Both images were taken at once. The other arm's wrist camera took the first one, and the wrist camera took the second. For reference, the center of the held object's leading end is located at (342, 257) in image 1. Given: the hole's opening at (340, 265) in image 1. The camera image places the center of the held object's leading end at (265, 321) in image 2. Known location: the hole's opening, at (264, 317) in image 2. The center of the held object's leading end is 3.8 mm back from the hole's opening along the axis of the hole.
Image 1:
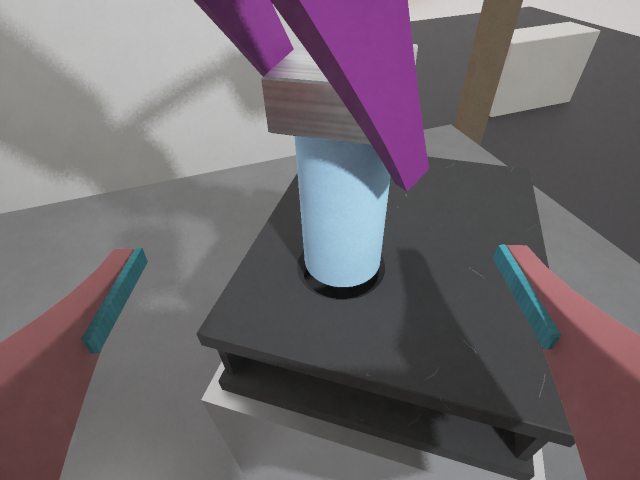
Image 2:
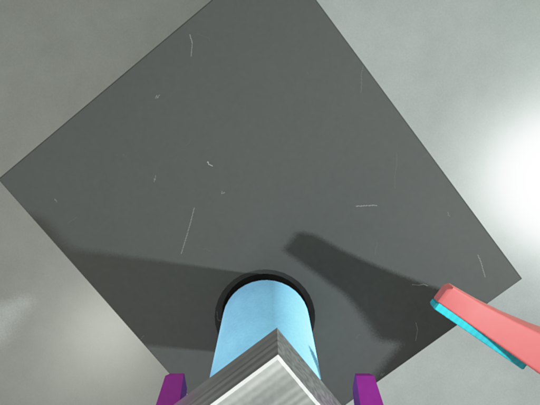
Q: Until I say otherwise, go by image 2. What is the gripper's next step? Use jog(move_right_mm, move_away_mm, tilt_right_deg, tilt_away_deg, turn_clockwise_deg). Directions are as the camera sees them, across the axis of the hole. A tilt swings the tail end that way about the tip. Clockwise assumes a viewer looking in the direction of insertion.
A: jog(-0.3, 0.3, 0, 0, 0)
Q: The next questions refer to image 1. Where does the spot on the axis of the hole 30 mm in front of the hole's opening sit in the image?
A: (341, 199)
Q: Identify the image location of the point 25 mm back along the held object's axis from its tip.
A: (343, 202)
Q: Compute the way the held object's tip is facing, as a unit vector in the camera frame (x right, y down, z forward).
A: [0.03, 0.73, 0.69]
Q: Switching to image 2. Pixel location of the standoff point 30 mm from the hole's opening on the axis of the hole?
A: (264, 361)
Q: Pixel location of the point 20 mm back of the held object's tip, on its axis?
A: (265, 349)
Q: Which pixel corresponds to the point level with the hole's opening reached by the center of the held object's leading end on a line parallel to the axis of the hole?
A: (265, 316)
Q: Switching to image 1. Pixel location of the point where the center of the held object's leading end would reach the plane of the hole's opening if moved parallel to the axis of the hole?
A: (342, 265)
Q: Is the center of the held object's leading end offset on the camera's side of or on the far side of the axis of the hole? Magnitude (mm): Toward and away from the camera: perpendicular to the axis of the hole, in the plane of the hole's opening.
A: 0.1 mm to the camera's side
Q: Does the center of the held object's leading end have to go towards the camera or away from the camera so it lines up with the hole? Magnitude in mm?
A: 0.1 mm away
